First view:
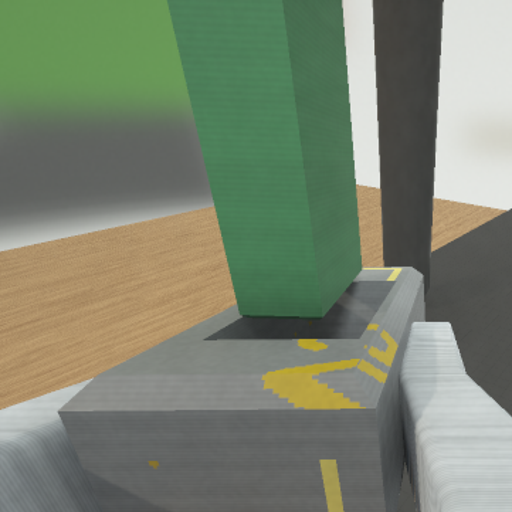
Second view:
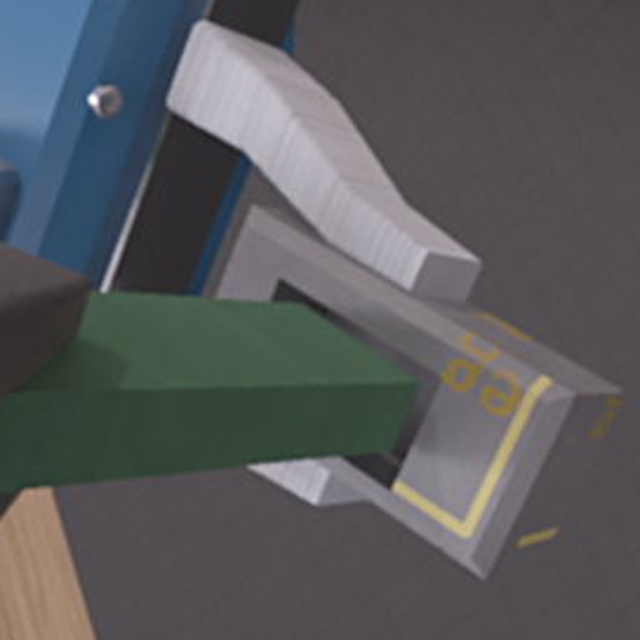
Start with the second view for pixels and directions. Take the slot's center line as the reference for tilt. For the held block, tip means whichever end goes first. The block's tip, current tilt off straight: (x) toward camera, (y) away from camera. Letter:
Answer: x

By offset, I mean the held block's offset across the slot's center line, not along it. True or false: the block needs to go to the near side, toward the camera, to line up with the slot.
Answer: False

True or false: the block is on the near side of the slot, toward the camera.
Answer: True

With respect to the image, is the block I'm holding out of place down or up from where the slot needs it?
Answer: up

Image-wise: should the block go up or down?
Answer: Down
